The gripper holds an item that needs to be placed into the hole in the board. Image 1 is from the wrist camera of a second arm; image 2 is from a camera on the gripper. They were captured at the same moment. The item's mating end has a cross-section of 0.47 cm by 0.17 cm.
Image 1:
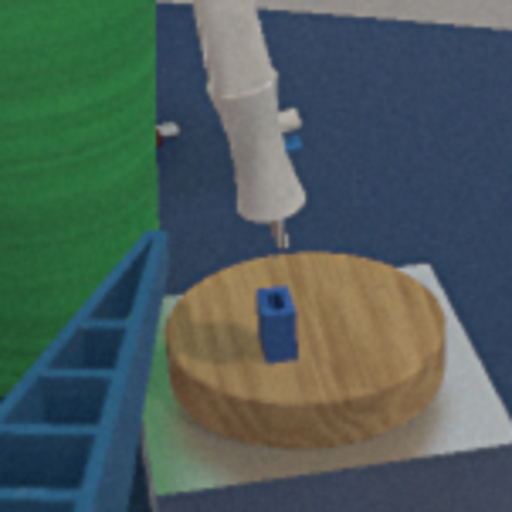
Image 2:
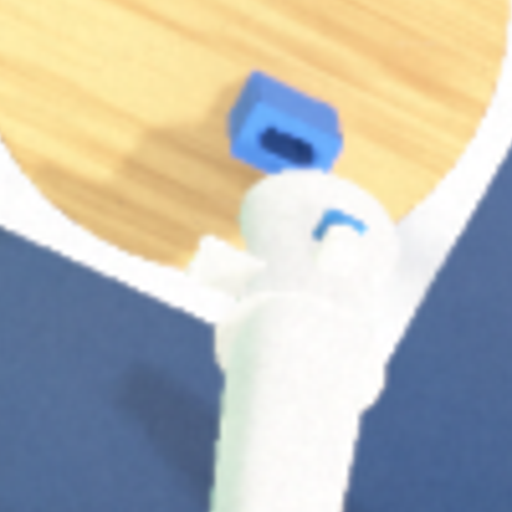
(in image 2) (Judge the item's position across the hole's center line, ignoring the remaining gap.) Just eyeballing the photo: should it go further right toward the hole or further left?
It should go further left.
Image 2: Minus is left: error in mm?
2 mm
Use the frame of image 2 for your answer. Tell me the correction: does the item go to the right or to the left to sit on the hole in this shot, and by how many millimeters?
To the left, 2 millimeters
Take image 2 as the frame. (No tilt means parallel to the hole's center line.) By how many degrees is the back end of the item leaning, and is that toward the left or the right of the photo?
8.5°, toward the left.
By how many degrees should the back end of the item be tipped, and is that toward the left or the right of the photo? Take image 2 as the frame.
8.5°, toward the right.
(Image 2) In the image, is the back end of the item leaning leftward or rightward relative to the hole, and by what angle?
Leftward, 8.5°
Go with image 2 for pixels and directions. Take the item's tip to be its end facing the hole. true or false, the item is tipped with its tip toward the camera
true
